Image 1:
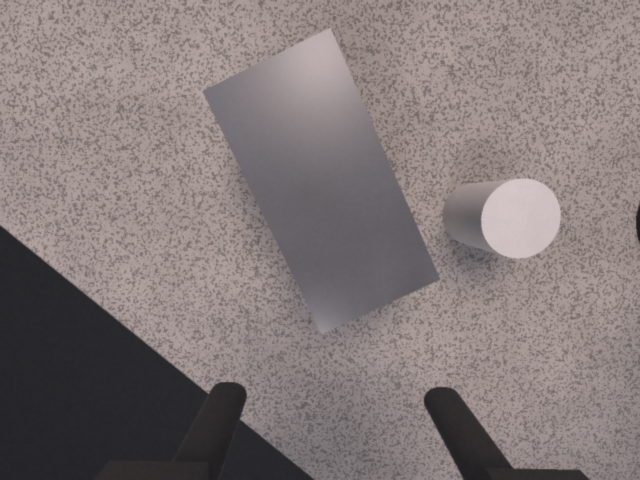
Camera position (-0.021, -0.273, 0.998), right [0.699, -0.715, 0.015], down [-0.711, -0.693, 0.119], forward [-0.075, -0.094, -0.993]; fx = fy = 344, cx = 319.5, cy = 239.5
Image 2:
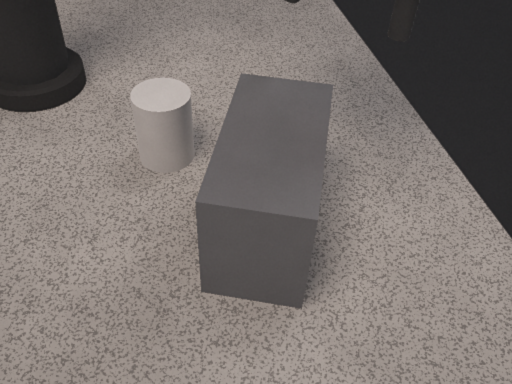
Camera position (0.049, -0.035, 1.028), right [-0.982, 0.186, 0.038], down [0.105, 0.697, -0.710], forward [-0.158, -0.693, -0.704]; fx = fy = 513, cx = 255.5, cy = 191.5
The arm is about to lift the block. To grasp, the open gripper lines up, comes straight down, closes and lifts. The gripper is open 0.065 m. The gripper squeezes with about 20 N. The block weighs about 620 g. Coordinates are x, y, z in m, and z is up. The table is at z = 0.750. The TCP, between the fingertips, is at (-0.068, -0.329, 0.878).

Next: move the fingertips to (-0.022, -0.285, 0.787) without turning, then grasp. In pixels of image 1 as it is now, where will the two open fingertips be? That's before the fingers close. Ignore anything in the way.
(275, 212) and (381, 215)

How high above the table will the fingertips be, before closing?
0.037 m

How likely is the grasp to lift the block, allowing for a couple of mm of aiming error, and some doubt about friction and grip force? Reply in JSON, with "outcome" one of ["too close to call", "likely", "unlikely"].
{"outcome": "unlikely"}

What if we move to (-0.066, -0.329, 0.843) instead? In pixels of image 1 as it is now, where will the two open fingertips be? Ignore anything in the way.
(265, 349) and (402, 352)

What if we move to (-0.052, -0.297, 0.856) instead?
(227, 289) and (381, 294)

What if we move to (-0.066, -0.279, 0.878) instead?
(149, 298) and (331, 303)

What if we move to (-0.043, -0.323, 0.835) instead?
(289, 301) and (422, 305)

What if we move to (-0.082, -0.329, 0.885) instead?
(216, 431) and (398, 435)

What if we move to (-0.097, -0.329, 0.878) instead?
(195, 445) and (367, 449)

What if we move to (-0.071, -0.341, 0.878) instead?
(264, 419) and (436, 423)
